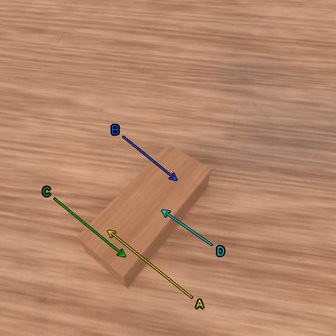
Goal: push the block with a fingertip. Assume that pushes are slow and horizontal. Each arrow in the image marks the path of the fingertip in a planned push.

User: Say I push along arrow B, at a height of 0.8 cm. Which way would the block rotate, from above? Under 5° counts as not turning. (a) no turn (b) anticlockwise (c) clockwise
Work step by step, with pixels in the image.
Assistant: The push goes from (123, 136) to (176, 179).
In the image, it goes mostly right.
The center of mass is at (149, 210).
The push's line passes above the center of mass.
Pushing right, above the center of mass, turns it clockwise.
Answer: c
